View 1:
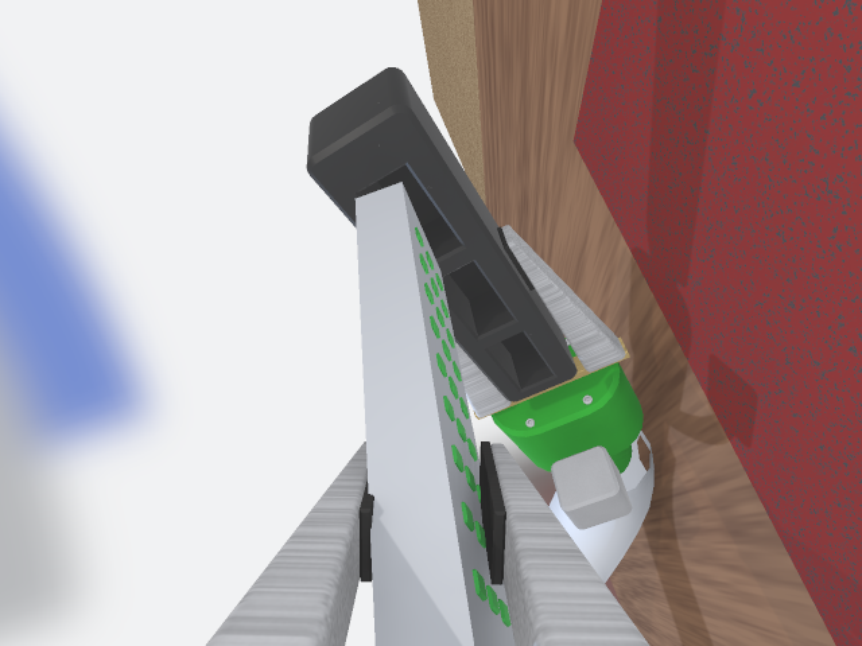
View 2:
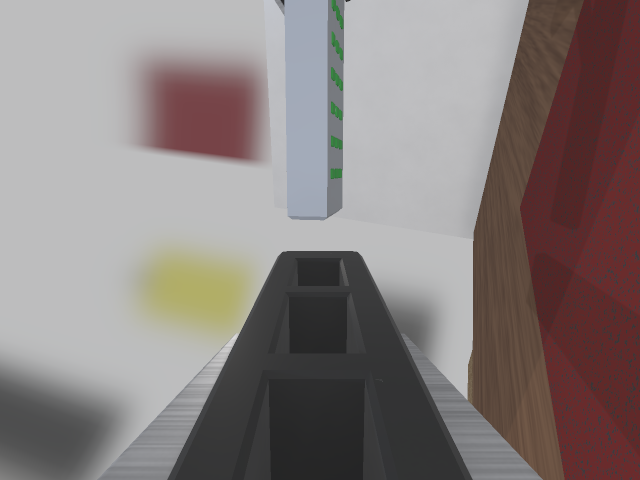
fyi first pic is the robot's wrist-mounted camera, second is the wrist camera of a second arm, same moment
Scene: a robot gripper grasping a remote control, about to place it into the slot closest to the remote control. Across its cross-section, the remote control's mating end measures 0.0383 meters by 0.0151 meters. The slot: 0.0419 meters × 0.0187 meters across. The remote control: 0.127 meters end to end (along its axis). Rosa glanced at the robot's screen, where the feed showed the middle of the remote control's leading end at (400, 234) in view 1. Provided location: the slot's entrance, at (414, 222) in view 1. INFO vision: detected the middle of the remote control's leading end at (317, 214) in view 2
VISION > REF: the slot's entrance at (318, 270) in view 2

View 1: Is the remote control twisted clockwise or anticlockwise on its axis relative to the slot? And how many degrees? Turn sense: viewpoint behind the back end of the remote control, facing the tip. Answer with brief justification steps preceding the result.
Across its tip, its midline runs from (383, 240) to (418, 228)
Matched to the slot, that would run from (385, 243) to (416, 226)
So it's rolled about 11° clockwise
Final answer: Clockwise, 11°
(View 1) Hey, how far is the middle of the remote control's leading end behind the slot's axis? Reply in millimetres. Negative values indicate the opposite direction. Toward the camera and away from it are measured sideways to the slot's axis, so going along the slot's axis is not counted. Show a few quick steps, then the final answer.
View 1: tip at (400, 234), slot at (414, 222)
View 2: tip at (317, 214), slot at (318, 270)
Let g be the gap along the axis, d the offset away from view 1's camera, and s the offset to the right in view 1
s ≈ -5.3 mm
In view 1 it looks 3.3 mm out along the axis: 0.59 g + 0.81 d + 0.02 s = 3.3
In view 2 it looks 22.9 mm out along the axis: 0.97 g - 0.22 d - 0.1 s = 22.9
Solving: g = 20.6 mm, d = -10.8 mm
Final answer: -10.8
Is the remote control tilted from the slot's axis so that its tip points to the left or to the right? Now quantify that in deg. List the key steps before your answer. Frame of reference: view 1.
Tip at (400, 234)
50 mm back along its center line: (416, 350)
If it were straight, that would be at (416, 350)
The difference has a component of 0.0 px to the right
At about 3.81 px/mm, that's 0.0 / 3.81 = 0.0 mm
Its back end leans asin(0.0 / 50) = 0° that way
Final answer: 0°
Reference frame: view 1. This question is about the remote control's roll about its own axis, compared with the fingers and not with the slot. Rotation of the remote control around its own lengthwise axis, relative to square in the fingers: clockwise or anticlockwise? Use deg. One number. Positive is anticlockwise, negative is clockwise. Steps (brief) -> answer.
Across its tip, its midline runs from (383, 240) to (418, 228)
Square in the fingers, that would run from (382, 236) to (419, 233)
So it's rolled about 19° anticlockwise
Final answer: +19
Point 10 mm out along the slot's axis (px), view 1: (417, 238)
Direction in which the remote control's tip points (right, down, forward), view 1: [-0.12, -0.72, 0.68]
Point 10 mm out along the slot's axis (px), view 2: (318, 245)
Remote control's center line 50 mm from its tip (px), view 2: (317, 88)
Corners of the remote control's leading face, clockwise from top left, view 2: (292, 219), (312, 210), (338, 211), (323, 220)
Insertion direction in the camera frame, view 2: [0.00, 0.99, 0.17]
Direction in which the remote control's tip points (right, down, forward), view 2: [0.00, 0.99, 0.17]
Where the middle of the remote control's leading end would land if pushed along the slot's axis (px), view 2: (317, 263)
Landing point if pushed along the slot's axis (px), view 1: (395, 199)
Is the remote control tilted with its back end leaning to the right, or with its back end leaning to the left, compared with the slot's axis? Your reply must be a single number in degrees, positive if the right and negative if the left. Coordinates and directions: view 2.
0
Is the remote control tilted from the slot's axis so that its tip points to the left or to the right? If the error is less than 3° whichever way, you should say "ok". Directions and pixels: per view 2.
ok
